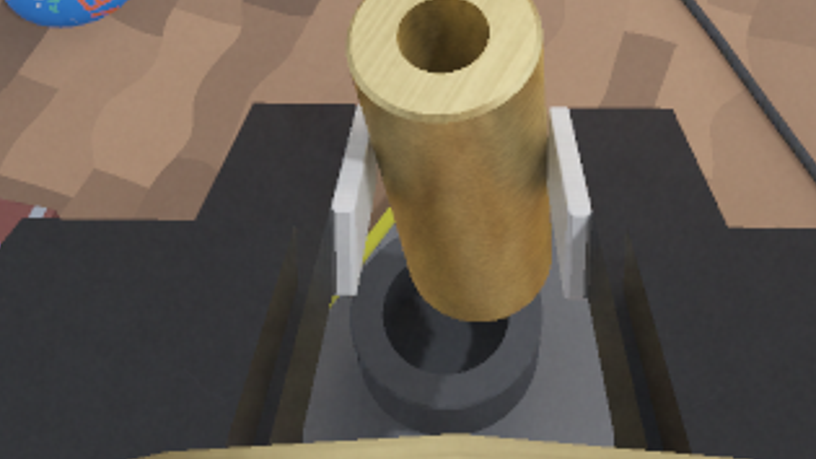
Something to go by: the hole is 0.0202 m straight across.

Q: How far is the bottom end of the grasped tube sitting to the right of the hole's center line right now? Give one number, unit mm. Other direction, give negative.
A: 5.2

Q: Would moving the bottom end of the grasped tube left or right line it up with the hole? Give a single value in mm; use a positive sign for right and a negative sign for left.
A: -5.2

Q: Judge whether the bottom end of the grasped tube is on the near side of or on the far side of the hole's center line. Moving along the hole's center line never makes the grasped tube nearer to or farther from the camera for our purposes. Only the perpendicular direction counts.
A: Near side

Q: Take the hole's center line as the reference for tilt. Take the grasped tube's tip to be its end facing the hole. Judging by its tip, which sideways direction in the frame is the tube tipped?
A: Right
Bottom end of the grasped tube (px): (479, 252)
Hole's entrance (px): (446, 311)
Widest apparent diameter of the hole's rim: 127 px
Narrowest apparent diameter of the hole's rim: 122 px
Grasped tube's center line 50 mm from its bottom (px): (445, 46)
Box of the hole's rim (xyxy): [382, 252, 509, 374]
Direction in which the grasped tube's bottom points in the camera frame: [0.08, 0.57, 0.82]
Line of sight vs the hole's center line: 21 degrees
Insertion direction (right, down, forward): [0.01, 0.56, 0.83]
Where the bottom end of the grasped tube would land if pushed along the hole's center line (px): (479, 329)
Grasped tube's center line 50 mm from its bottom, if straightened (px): (479, 50)
